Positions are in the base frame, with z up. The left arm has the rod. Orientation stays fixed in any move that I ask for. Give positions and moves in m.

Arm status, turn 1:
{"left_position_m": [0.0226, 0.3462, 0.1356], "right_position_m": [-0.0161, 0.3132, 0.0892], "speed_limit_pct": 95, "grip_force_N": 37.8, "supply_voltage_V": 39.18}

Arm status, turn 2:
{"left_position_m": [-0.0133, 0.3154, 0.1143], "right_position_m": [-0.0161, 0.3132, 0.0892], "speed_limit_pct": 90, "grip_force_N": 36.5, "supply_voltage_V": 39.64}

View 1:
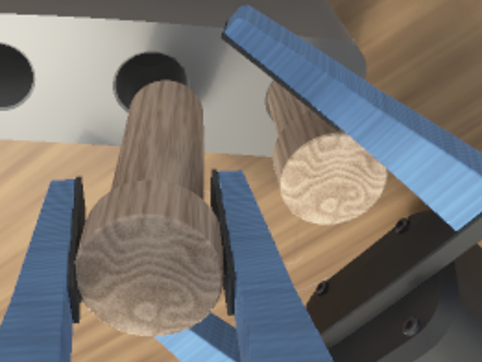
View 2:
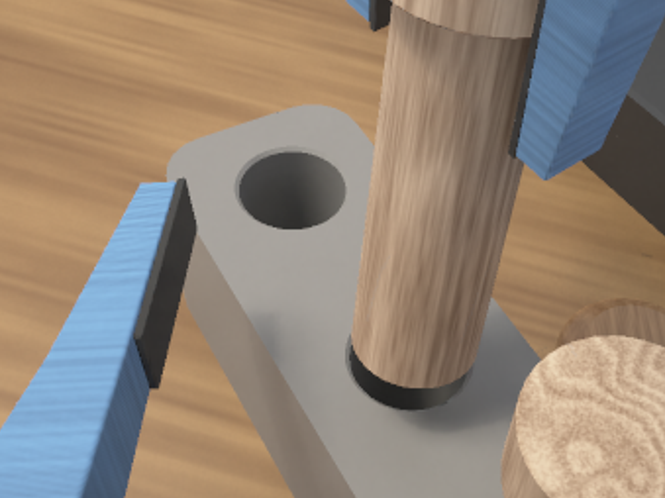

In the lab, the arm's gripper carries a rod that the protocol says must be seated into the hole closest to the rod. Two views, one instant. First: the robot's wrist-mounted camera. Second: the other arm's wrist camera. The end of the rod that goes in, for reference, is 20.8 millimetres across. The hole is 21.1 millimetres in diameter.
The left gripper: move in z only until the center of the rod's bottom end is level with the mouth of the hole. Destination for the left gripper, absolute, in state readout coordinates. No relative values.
[-0.0133, 0.3154, 0.1040]

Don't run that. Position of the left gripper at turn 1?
[0.0226, 0.3462, 0.1356]
